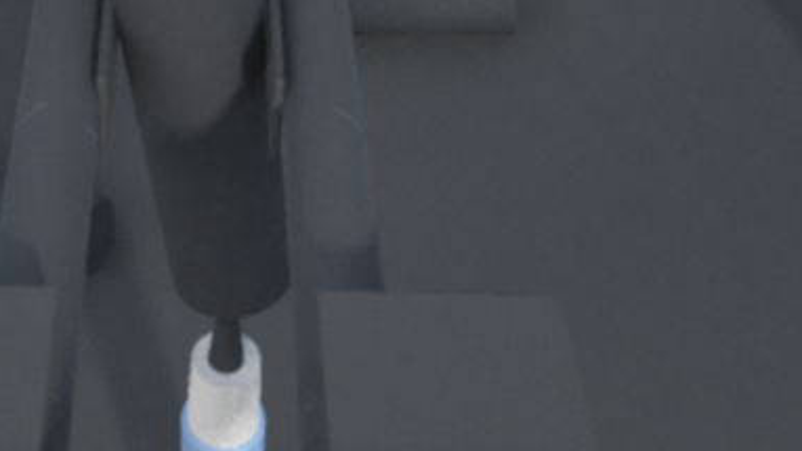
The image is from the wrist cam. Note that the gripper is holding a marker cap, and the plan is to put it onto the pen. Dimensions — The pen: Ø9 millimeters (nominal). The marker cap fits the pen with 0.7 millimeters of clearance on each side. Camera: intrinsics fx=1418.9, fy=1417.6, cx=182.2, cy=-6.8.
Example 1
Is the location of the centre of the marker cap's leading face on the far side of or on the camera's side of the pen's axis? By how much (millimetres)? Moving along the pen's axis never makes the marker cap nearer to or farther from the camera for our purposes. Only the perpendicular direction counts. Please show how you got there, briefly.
Leading end at [233, 269], pen at [227, 316]
Gap along the axis ≈ 6.8 mm
Pushed straight on, it lands at [231, 307]
Its miss has a component of 9.1 px away from the camera
Scale that way ≈ 7.03 px/mm
Offset = 9.1 / 7.03 = 1.3 mm
=> 1.3 mm to the far side
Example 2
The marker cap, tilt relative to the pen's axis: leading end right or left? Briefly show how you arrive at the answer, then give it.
Leading end at [233, 269]
30 mm back along its center line: [200, 77]
If it were straight, that would be at [242, 76]
The difference has a component of 42.3 px left
At about 10.07 px/mm, that's 42.3 / 10.07 = 4.2 mm
Its tail end leans asin(4.2 / 30) = 8° that way, so its leading end points right
=> Right
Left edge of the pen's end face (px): [216, 316]
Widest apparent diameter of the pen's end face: 23 px
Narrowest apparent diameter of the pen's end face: 19 px
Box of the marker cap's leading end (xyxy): [172, 222, 295, 320]
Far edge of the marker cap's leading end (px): [235, 222]
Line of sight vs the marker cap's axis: 39°
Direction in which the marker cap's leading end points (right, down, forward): [0.13, 0.76, 0.63]
